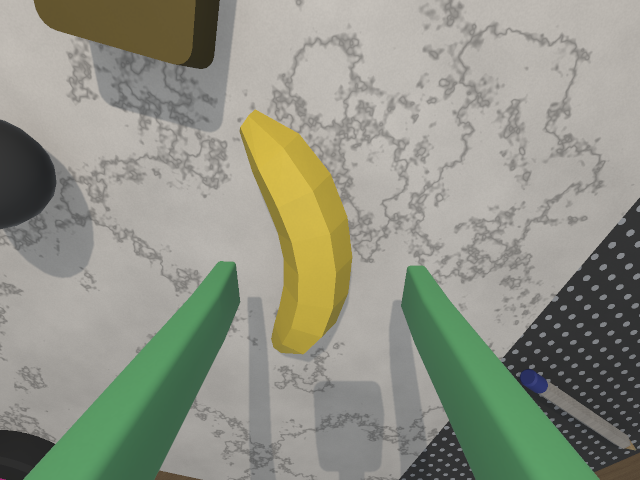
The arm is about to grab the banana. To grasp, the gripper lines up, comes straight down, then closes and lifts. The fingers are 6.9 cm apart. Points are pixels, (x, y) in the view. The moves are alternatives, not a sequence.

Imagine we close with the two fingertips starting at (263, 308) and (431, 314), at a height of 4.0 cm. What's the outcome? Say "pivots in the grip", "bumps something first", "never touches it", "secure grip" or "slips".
never touches it

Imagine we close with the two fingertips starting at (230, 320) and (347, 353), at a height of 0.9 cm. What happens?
It's held firmly, and lifts cleanly.

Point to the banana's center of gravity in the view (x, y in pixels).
(305, 257)

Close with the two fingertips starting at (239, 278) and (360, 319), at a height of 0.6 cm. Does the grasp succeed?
Yes

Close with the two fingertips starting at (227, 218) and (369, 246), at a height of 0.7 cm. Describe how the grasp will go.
It's held firmly, and lifts cleanly.

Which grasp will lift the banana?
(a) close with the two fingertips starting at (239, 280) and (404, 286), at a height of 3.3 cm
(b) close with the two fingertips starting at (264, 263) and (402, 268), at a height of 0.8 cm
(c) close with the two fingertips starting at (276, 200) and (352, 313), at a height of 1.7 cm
(b)
